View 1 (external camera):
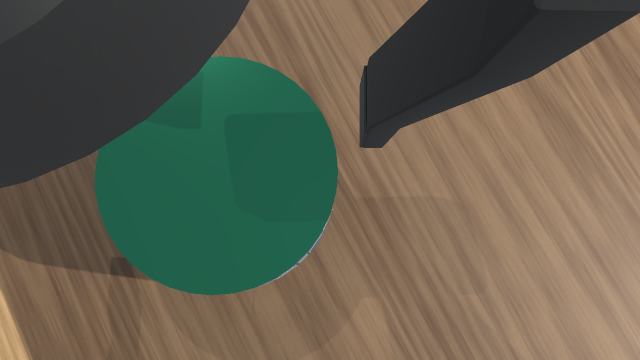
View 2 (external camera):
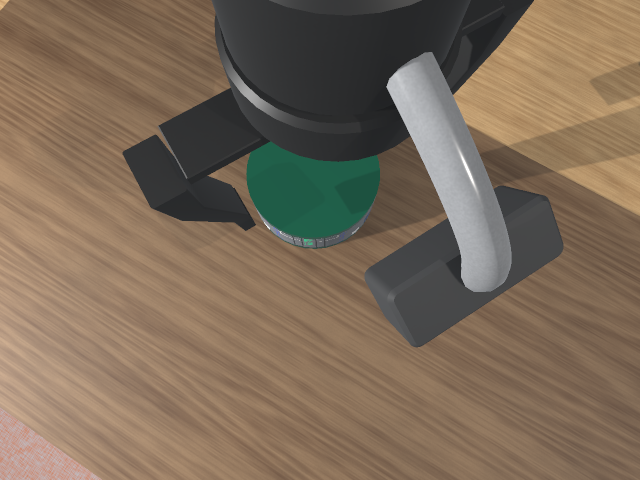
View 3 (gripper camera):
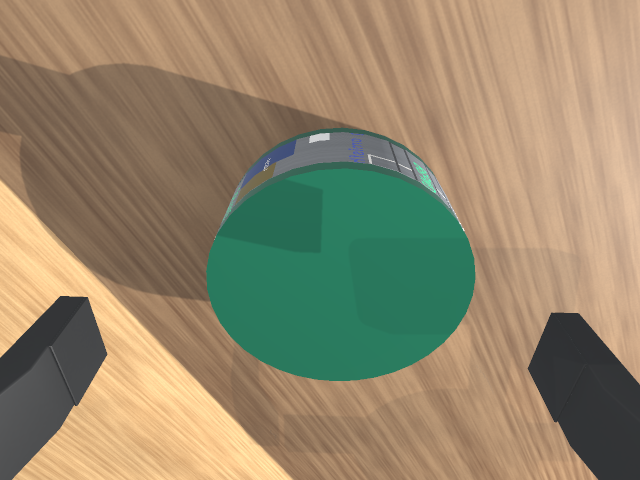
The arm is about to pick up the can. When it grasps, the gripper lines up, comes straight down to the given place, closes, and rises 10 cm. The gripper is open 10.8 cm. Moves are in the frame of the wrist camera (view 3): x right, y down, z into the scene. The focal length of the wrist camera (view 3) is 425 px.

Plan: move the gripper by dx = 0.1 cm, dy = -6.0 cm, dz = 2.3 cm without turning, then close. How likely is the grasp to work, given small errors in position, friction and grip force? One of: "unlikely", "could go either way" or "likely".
unlikely
